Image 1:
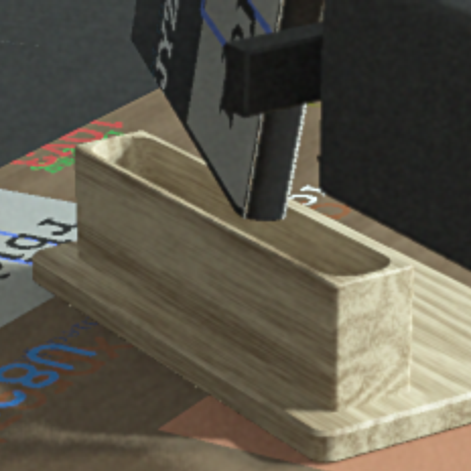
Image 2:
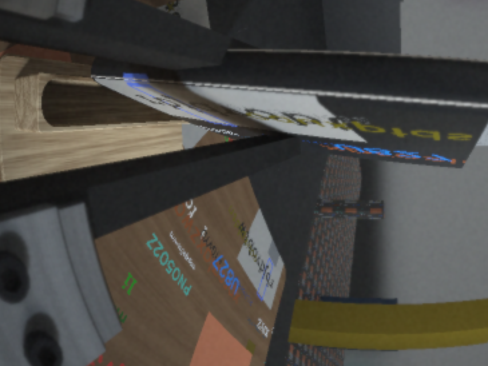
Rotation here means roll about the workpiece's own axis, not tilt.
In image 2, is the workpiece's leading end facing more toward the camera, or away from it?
Away
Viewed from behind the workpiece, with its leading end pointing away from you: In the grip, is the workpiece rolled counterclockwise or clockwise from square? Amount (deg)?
Clockwise, 17°
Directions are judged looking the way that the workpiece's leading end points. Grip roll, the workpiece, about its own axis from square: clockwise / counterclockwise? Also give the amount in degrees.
Clockwise, 17°
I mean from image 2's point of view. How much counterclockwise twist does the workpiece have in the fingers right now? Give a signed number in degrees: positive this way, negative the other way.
-17
